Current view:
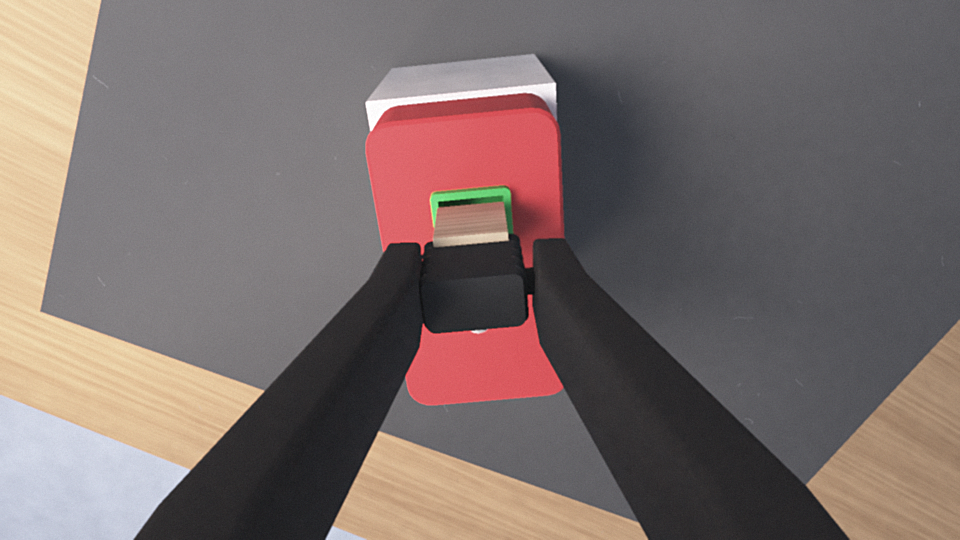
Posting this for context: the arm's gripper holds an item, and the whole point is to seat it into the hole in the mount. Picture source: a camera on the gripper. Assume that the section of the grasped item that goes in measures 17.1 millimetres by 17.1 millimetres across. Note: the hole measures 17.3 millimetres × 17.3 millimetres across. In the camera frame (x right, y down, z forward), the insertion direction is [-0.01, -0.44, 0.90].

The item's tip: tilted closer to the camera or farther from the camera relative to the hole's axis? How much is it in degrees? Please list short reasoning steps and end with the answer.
If it were straight, the item would be seen about 22° from end-on
It's seen about 22° from end-on
Its rear end leans 22 - 22 = 0°
=> 0 degrees

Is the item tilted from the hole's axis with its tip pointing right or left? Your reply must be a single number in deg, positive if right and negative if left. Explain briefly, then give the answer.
Tip at (473,232)
30 mm back along its center line: (473,283)
If it were straight, that would be at (474,283)
The difference has a component of 0.2 px left
At about 4.51 px/mm, that's 0.2 / 4.51 = 0.0 mm
Its rear end leans asin(0.0 / 30) = 0° that way
=> 0

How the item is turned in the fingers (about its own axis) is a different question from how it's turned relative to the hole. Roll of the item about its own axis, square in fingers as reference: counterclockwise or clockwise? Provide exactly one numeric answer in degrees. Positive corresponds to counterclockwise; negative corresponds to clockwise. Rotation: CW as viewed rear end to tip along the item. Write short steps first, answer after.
Across its tip, its midline runs from (445,234) to (501,229)
Square in the fingers, that would run from (445,232) to (501,231)
So it's rolled about 4° counterclockwise
=> 4

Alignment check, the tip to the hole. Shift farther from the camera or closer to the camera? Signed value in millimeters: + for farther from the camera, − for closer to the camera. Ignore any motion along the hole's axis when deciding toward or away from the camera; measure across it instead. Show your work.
Tip at (473,232), hole at (473,228)
Gap along the axis ≈ 2.4 mm
Pushed straight in, it lands at (473,228)
Its miss has a component of 0.1 px closer to the camera
Scale that way ≈ 3.46 px/mm
Offset = 0.1 / 3.46 = 0.0 mm
=> 0.0
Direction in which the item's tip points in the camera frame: [-0.01, -0.43, 0.90]
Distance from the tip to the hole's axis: 0.0 mm
